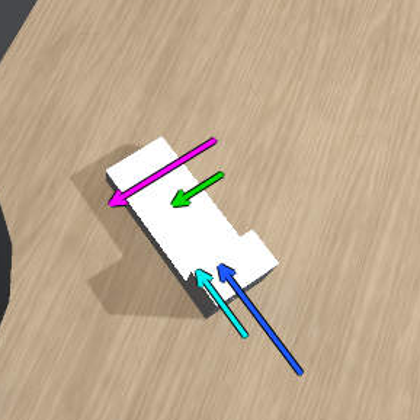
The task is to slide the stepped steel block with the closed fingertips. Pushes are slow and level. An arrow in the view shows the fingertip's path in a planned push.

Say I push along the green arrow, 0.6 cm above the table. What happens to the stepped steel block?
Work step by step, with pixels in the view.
The push goes from [220, 174] to [174, 203].
In the view, it goes mostly left.
The center of mass is at [194, 235].
The push's line passes above the center of mass.
Pushing left, above the center of mass, turns it counterclockwise.
Answer: It slides, and turns counterclockwise by about 20° (seen from above).
